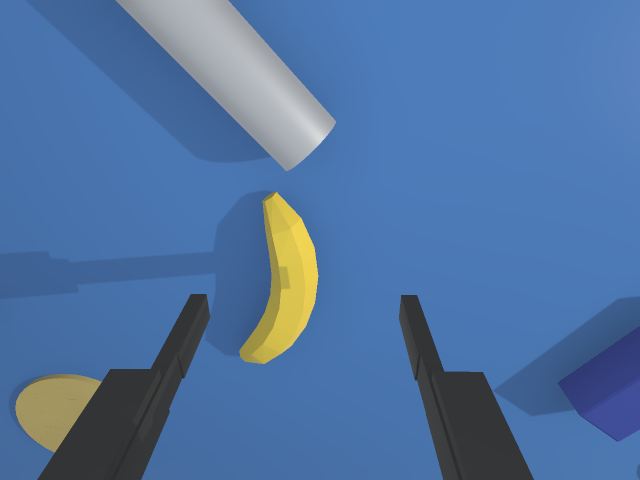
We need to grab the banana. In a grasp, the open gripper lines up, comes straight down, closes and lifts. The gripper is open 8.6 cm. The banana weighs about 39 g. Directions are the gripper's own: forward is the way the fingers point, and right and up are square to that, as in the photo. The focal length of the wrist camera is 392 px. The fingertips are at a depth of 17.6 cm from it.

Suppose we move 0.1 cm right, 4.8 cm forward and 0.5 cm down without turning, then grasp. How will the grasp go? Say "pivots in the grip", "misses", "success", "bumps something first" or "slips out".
success

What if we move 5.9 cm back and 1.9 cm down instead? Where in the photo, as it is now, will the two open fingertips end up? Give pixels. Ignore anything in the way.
(169, 456) and (425, 459)

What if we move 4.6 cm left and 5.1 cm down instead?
(133, 387) and (301, 388)

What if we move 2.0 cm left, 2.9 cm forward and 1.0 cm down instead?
(187, 287) and (350, 288)
